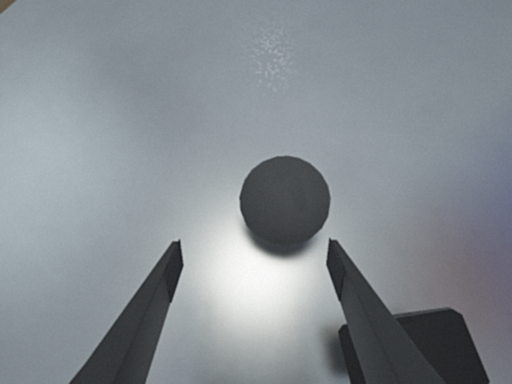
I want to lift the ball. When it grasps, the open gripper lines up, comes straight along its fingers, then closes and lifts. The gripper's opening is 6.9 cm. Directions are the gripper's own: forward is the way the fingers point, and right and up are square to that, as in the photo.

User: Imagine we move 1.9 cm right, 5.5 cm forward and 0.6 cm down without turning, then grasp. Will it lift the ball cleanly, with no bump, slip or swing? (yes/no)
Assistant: yes
